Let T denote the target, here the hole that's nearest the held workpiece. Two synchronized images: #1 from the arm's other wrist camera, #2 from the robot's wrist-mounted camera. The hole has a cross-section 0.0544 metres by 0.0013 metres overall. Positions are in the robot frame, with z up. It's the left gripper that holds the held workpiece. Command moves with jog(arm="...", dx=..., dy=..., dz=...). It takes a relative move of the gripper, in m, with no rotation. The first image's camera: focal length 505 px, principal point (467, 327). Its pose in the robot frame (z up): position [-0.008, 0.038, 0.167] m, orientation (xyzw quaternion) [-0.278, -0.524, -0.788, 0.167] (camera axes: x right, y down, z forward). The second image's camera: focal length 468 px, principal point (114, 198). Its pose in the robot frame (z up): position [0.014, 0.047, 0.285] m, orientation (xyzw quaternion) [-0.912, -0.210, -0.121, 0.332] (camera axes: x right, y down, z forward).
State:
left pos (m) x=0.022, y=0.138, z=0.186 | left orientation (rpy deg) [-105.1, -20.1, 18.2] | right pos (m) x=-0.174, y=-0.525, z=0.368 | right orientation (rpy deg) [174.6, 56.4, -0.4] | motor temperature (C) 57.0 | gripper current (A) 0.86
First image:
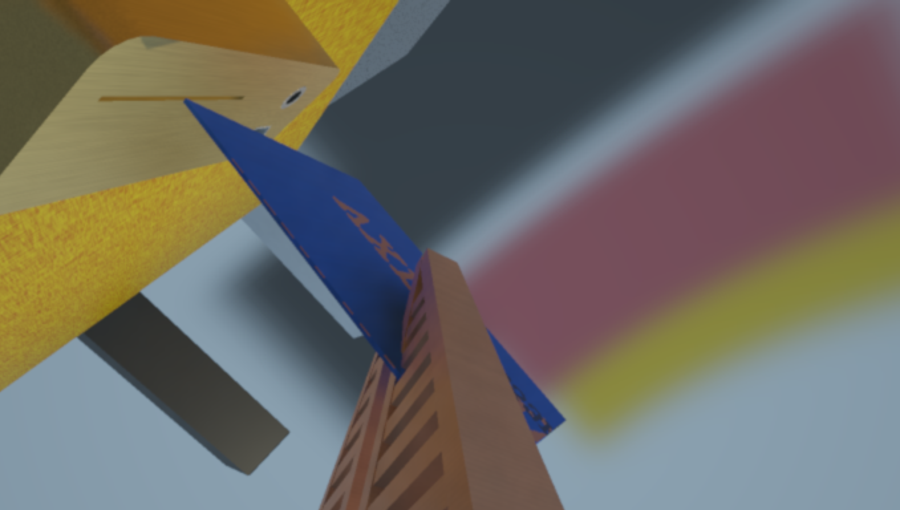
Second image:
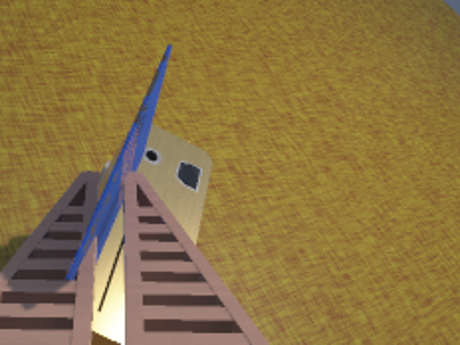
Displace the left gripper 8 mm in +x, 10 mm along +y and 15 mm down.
jog(arm="left", dx=0.008, dy=0.010, dz=-0.015)
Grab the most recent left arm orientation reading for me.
[-105.1, -20.1, 18.2]
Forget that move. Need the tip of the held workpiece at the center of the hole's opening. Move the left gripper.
jog(arm="left", dx=0.010, dy=-0.001, dz=-0.021)
